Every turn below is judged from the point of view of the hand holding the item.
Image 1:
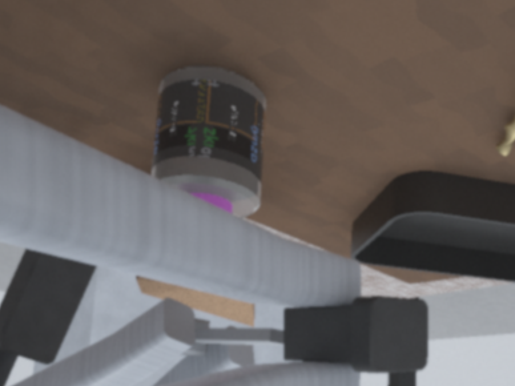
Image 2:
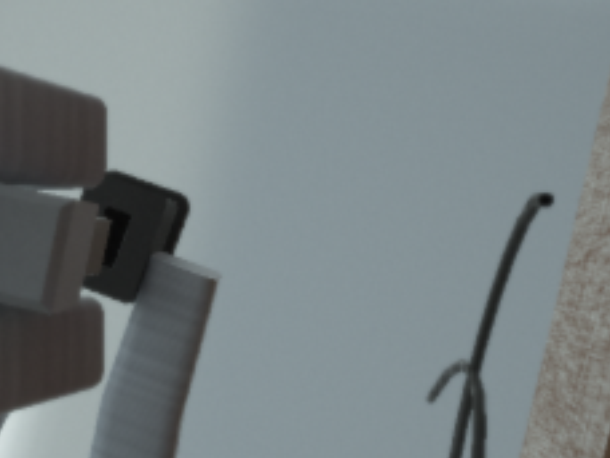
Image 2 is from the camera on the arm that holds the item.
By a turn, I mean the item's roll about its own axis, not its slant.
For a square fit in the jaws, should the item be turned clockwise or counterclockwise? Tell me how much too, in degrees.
counterclockwise, 11°
